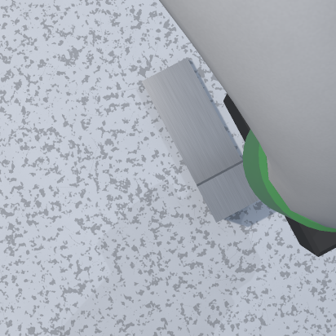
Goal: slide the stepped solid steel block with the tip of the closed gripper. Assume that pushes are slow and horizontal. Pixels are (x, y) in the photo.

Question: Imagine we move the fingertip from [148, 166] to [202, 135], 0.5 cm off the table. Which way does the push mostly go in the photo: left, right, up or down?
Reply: right

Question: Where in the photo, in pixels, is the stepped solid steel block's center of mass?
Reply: [216, 165]

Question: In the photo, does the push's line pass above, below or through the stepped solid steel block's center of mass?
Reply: Above it

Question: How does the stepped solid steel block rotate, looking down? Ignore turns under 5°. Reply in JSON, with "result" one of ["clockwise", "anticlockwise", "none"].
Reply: {"result": "clockwise"}
